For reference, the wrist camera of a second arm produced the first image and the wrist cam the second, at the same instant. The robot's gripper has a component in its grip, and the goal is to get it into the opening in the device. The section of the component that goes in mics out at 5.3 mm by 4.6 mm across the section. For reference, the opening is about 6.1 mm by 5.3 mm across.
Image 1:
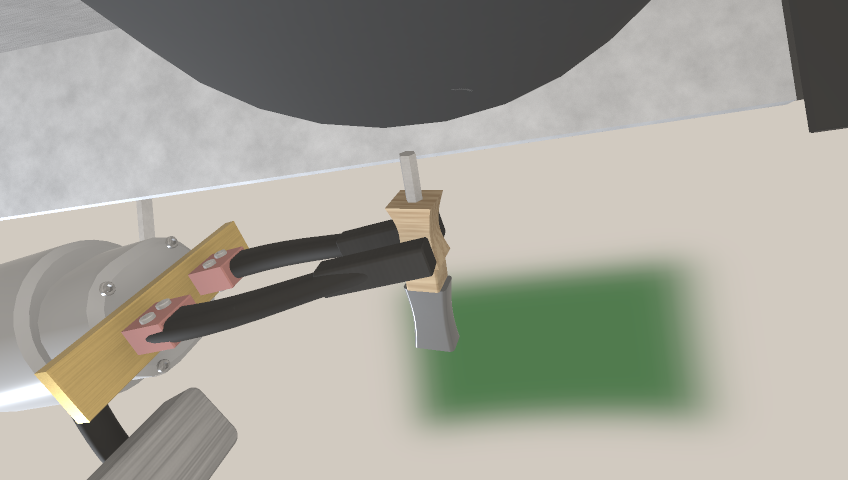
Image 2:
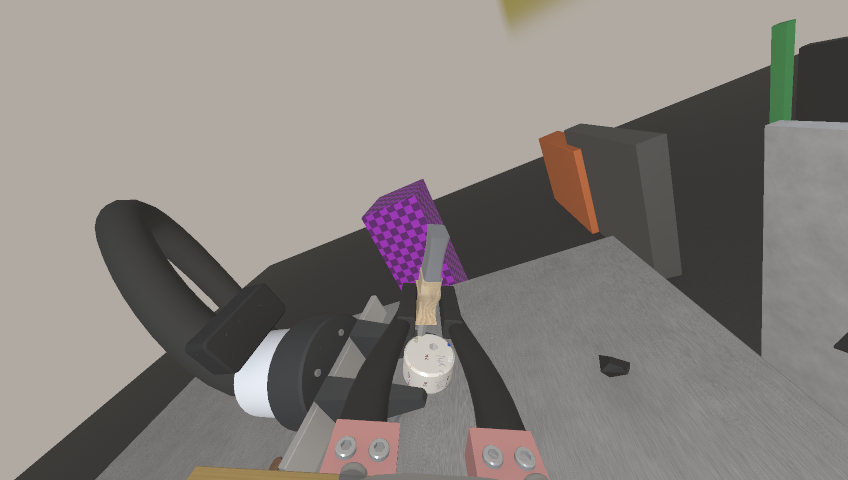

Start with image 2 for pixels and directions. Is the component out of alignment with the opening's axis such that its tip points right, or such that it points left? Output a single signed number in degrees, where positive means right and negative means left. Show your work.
Tip at (421,333)
50 mm back along its center line: (432,265)
If it were straight, that would be at (428,266)
The difference has a component of 3.8 px right
At about 1.89 px/mm, that's 3.8 / 1.89 = 2.0 mm
Its tail end leans asin(2.0 / 50) = 2° that way, so its tip points left
So: -2

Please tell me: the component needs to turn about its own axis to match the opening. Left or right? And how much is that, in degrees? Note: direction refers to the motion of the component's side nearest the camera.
Unclear from this view: somewhere between 30° left and 0°. I'd look again from closer, or from another side.

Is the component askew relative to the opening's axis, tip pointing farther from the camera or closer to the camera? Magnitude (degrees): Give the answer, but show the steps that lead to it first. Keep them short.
If it were straight, the component would be seen about 43° from end-on
It's seen about 44° from end-on
Its tail end leans 44 - 43 = 1° farther from the camera, so its tip points closer to the camera
So: Closer, 1°

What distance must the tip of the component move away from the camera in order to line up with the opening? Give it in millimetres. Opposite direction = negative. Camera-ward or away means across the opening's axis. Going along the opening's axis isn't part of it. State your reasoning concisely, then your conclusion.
Image 2: tip at (421,333), opening at (433,346)
Image 1: tip at (407,153), opening at (420,90)
Let g be the gap along the axis, d the offset away from image 2's camera, and s the offset to the right in image 2
s ≈ -8.9 mm
In image 2 it looks 6.3 mm out along the axis: 0.65 g + 0.76 d + 0.03 s = 6.3
In image 1 it looks 16.8 mm out along the axis: 0.99 g + 0.02 d - 0.15 s = 16.8
Solving: g = 15.7 mm, d = -4.8 mm
So: +4.8
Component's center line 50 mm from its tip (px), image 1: (429,294)
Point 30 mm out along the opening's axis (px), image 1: (431,187)
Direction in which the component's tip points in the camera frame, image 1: [-0.14, -0.87, -0.48]
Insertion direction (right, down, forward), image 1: [-0.12, -0.89, -0.45]
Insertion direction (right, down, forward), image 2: [-0.08, 0.87, 0.48]
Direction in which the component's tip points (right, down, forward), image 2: [-0.12, 0.87, 0.47]
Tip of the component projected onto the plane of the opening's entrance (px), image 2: (419,350)
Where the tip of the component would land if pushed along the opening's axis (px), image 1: (399,97)
